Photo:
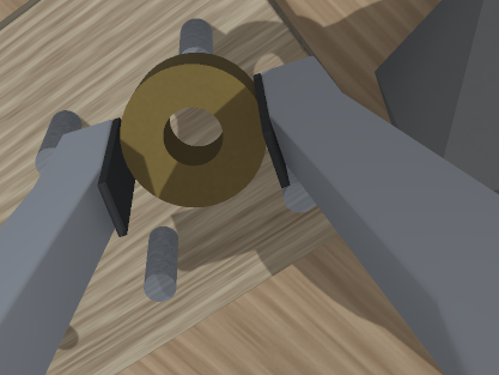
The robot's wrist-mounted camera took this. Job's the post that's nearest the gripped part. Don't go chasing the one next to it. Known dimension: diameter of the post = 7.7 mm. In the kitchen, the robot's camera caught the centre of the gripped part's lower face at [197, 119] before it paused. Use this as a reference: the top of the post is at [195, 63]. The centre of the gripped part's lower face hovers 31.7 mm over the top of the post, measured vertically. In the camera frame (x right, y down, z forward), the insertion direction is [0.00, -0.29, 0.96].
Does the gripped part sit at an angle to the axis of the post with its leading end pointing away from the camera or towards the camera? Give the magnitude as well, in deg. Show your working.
If it were straight, the gripped part would be seen about 24° from end-on
It's seen about 15° from end-on
Its tail end leans 24 - 15 = 9° towards the camera, so its leading end points away from the camera
Answer: 9 deg away
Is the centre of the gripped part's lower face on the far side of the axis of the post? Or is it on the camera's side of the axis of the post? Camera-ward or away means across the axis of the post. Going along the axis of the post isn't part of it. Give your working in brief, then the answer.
Leading end at [197, 119], post at [195, 63]
Gap along the axis ≈ 31.7 mm
Pushed straight on, it lands at [197, 59]
Its miss has a component of 4.8 px towards the camera
Scale that way ≈ 4.35 px/mm
Offset = 4.8 / 4.35 = 1.1 mm
Answer: Camera's side
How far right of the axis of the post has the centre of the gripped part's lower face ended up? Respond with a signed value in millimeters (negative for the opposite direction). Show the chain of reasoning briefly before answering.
Leading end at [197, 119], post at [195, 63]
Gap along the axis ≈ 31.7 mm
Pushed straight on, it lands at [197, 59]
Its miss has a component of 1.9 px right
Scale that way ≈ 4.61 px/mm
Offset = 1.9 / 4.61 = 0.4 mm
Answer: 0.4
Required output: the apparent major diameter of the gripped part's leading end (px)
136
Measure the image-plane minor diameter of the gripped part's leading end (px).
132
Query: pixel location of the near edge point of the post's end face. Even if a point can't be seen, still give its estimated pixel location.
[196, 47]
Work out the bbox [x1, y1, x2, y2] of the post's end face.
[178, 47, 213, 80]
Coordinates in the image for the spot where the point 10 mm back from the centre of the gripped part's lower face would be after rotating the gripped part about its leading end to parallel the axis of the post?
[197, 143]
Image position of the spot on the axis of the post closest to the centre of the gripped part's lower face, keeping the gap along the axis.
[195, 124]
